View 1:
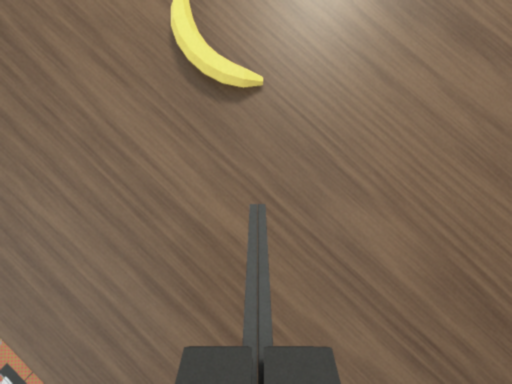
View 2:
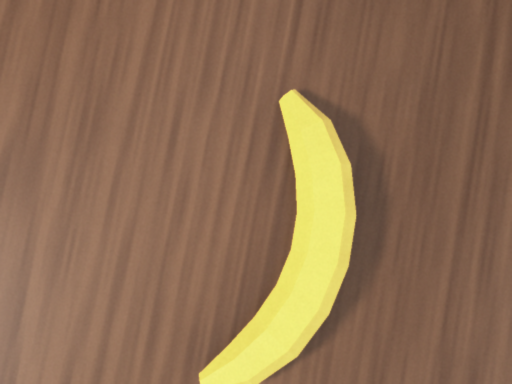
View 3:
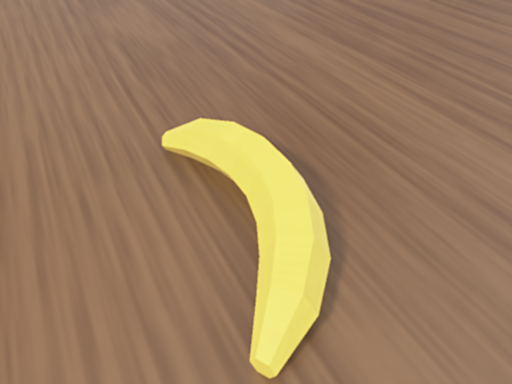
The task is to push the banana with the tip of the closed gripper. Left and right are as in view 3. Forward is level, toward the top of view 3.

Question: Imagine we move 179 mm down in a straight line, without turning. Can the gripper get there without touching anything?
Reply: No
